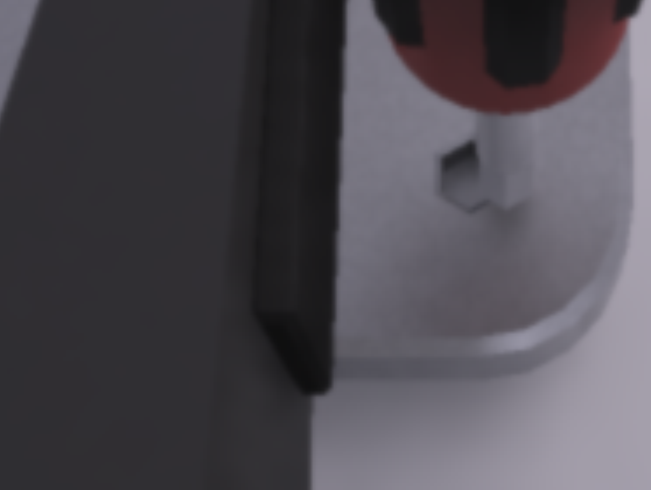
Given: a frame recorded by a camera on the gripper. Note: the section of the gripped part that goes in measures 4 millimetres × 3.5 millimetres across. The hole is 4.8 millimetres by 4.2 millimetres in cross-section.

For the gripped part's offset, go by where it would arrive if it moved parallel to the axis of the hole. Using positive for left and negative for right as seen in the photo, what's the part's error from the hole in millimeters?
-2.6 mm

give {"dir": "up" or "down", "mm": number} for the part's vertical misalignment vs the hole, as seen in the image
{"dir": "down", "mm": 1.5}
